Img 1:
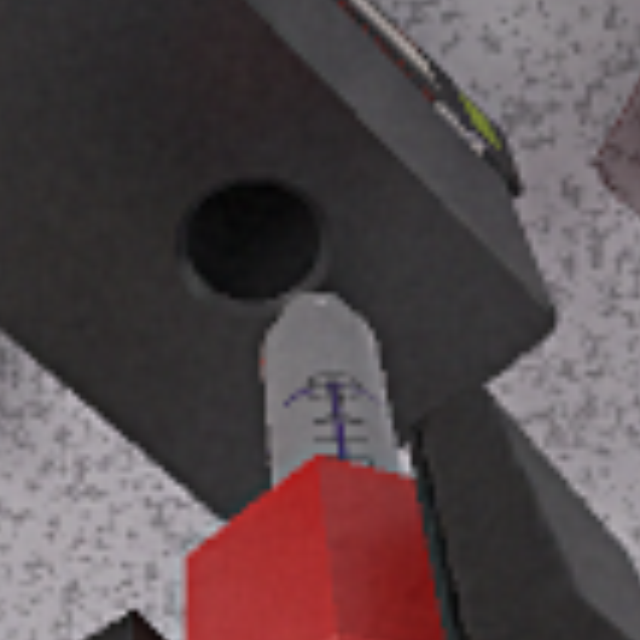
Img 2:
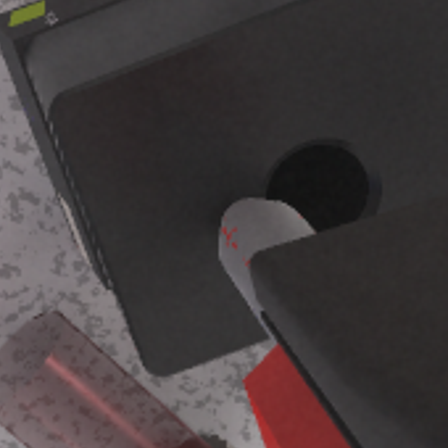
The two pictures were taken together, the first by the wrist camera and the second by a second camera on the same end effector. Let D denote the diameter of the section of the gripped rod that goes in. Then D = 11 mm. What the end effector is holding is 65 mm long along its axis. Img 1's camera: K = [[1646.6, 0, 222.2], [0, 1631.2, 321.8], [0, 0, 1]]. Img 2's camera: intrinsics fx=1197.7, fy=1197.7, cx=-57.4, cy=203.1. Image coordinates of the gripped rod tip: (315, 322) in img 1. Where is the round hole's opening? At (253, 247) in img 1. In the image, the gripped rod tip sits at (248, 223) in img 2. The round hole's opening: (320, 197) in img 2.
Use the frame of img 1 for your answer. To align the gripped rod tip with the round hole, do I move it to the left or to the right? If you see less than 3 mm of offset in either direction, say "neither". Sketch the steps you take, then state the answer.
Tip at (315, 322), round hole at (253, 247)
Gap along the axis ≈ 1.4 mm
Pushed straight in, it lands at (314, 315)
Its miss has a component of 54.9 px to the right
Scale that way ≈ 10.06 px/mm
Offset = 54.9 / 10.06 = 5.5 mm
Final answer: left
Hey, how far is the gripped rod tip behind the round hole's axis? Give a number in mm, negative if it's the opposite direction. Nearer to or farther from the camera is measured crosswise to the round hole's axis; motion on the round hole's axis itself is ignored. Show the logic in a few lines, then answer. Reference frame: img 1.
Img 1: tip at (315, 322), round hole at (253, 247)
Img 2: tip at (248, 223), round hole at (320, 197)
Let g be the gap along the axis, d the offset away from img 1's camera, and s the offset to the right in img 1
s ≈ 5.5 mm
In img 1 it looks 7.8 mm out along the axis: 0.44 g + 0.9 d - 0.03 s = 7.8
In img 2 it looks -3.6 mm out along the axis: 0.46 g - 0.79 d + 0.41 s = -3.6
Solving: g = 1.3 mm, d = 8.2 mm
Final answer: 8.2
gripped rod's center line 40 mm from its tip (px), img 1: (347, 560)
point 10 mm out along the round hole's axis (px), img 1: (256, 294)
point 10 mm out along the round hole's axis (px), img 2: (348, 225)
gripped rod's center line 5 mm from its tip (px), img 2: (259, 238)
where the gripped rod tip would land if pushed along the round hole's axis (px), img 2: (245, 219)
